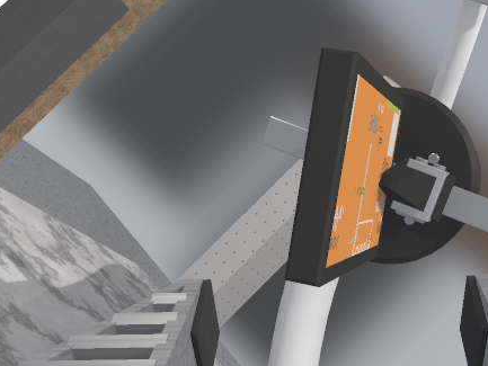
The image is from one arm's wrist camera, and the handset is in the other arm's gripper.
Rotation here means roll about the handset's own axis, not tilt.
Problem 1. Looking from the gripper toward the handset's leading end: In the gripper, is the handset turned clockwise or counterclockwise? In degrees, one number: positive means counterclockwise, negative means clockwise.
-11
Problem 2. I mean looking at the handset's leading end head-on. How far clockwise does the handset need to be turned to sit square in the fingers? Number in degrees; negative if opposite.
11
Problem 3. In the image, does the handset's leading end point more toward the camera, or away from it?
Toward
